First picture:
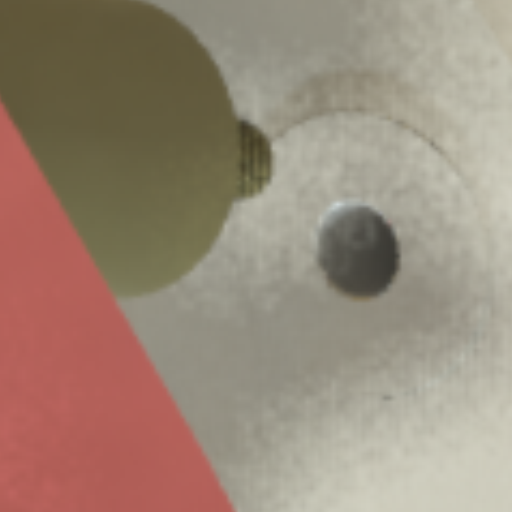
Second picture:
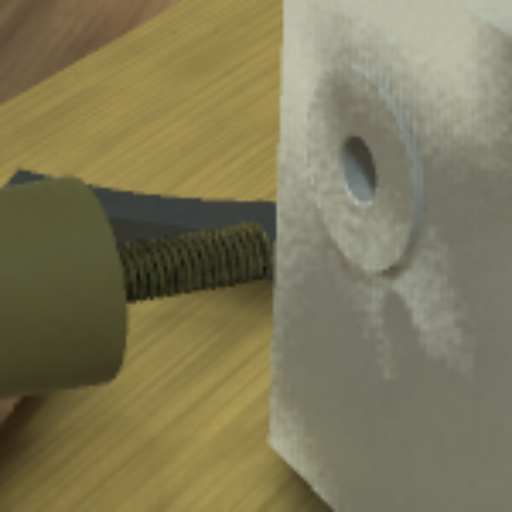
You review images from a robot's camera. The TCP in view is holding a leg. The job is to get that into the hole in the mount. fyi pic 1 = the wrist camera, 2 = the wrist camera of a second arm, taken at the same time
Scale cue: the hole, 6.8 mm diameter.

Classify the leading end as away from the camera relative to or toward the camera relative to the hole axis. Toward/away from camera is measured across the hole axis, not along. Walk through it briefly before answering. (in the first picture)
The first picture: leading end at (239, 159), hole at (355, 249)
The second picture: leading end at (259, 251), hole at (357, 170)
Let g be the gap along the axis, d the offset away from the first picture's camera, and s the offset downward in the first picture
s ≈ -5.3 mm
In the first picture it looks 8.3 mm out along the axis: 0.47 g + 0.88 d + 0.03 s = 8.3
In the second picture it looks 11.2 mm out along the axis: 0.87 g - 0.22 d - 0.44 s = 11.2
Solving: g = 11.1 mm, d = 3.7 mm
Answer: Away
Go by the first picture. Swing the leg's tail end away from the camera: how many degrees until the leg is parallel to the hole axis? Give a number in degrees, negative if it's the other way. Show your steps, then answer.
If it were straight, the leg would be seen about 31° from end-on
It's seen about 28° from end-on
Its tail end leans 31 - 28 = 3° toward the camera, so its leading end points away from the camera
Answer: +3
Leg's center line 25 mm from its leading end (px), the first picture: (56, 135)
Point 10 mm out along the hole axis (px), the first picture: (288, 241)
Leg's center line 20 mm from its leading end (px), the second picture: (72, 282)
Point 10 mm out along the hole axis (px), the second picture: (270, 190)
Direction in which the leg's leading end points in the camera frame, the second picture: [0.88, -0.20, 0.43]
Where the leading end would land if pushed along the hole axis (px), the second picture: (354, 228)
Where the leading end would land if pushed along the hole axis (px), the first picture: (314, 172)
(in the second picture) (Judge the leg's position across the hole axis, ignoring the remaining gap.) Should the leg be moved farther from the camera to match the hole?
No
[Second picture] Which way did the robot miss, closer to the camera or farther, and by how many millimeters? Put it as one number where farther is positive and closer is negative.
+3.2 mm
